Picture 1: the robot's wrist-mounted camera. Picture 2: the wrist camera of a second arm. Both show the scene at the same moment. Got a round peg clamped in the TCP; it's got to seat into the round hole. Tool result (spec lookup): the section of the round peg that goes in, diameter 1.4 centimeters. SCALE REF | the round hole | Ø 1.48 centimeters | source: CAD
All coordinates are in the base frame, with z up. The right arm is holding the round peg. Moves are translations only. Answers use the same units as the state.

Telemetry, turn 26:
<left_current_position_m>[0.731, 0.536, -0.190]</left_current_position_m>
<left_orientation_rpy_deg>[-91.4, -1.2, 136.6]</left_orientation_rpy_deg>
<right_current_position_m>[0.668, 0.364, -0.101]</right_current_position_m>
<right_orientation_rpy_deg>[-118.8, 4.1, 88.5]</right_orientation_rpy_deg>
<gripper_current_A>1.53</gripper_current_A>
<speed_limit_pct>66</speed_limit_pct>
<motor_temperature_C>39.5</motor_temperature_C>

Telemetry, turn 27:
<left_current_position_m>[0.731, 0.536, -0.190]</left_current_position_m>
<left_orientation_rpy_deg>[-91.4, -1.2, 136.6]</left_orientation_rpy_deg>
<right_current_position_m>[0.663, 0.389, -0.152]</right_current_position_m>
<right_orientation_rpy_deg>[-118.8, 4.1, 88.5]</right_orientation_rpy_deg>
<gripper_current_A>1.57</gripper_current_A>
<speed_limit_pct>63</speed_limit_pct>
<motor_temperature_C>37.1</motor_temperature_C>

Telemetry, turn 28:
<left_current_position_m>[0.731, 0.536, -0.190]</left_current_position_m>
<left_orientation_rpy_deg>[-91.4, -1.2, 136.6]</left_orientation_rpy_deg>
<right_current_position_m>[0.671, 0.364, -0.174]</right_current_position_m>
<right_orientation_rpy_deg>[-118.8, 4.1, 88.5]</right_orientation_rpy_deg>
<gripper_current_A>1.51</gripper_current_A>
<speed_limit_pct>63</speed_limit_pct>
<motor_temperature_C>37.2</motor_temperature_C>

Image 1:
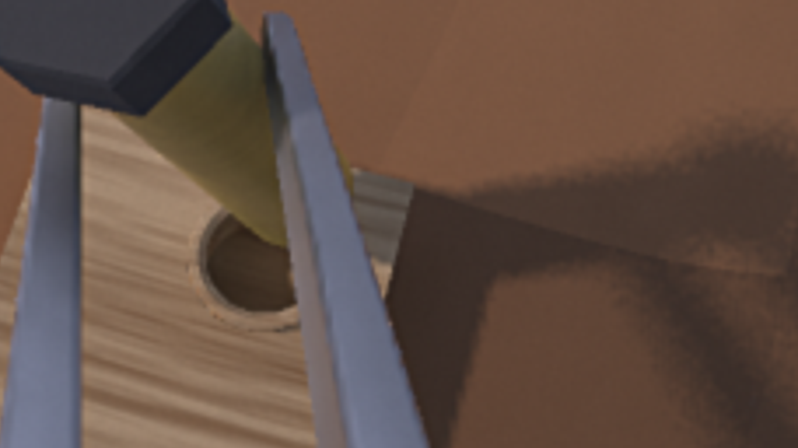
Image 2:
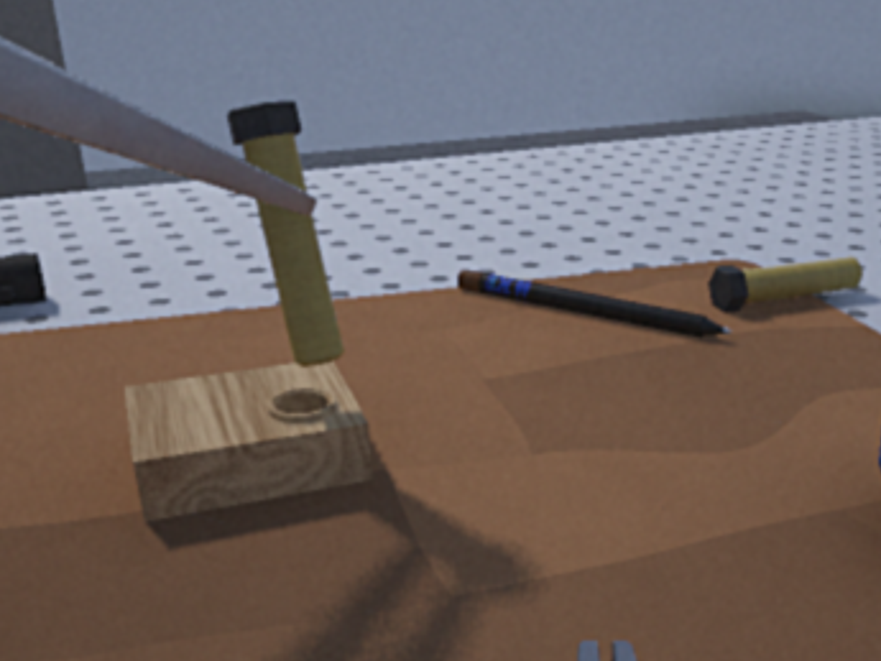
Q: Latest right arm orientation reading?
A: [-118.8, 4.1, 88.5]
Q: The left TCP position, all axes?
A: [0.731, 0.536, -0.190]
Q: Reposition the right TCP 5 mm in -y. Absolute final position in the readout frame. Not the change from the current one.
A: [0.671, 0.359, -0.174]
